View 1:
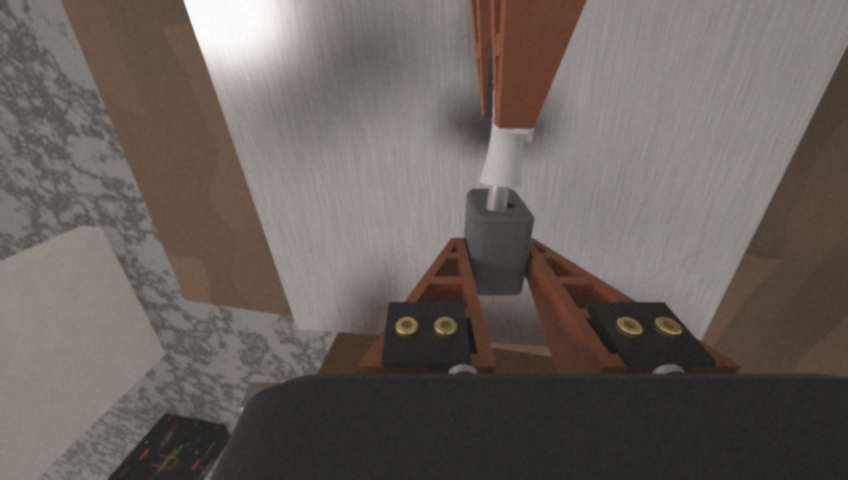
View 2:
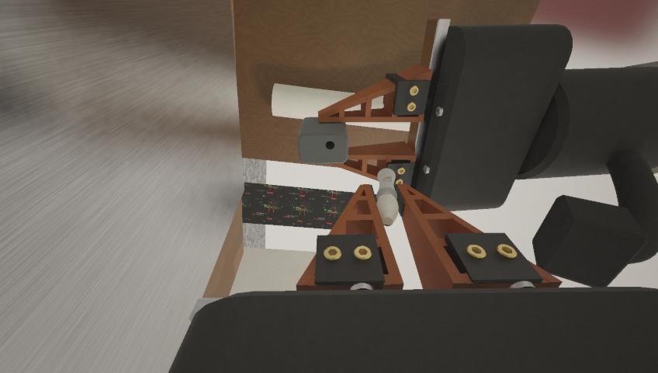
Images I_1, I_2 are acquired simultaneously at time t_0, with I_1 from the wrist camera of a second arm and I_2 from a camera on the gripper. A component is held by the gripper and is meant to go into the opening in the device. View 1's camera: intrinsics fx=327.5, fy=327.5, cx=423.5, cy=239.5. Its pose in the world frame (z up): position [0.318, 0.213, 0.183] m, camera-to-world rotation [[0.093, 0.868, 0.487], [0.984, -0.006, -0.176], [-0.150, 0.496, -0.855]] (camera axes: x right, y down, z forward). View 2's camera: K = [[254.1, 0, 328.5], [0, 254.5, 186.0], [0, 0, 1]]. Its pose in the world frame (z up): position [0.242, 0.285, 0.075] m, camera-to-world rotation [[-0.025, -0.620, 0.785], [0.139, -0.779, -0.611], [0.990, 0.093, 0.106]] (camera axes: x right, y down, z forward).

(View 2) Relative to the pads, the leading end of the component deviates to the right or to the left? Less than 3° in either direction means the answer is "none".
Right

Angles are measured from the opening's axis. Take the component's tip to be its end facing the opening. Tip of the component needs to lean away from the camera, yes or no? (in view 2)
No

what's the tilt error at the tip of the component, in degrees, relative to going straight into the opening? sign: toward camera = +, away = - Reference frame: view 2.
-7°

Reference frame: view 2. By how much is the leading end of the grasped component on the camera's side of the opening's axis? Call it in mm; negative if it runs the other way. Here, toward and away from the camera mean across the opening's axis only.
-17

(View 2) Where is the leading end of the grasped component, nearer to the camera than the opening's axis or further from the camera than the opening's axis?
Further

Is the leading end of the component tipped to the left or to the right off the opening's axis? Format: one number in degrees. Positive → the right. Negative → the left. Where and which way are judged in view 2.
9
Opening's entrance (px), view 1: (507, 205)
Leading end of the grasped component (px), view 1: (496, 209)
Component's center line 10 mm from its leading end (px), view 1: (503, 161)
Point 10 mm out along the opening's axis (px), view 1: (512, 173)
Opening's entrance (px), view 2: (330, 145)
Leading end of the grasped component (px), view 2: (386, 171)
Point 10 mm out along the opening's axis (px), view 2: (330, 153)
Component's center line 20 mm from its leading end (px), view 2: (386, 190)
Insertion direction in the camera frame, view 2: [0.00, -0.54, 0.84]
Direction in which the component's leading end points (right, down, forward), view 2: [0.19, -0.46, 0.87]
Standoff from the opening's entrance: 11 mm
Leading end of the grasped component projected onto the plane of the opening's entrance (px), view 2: (382, 162)
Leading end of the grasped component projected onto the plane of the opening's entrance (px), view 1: (491, 252)
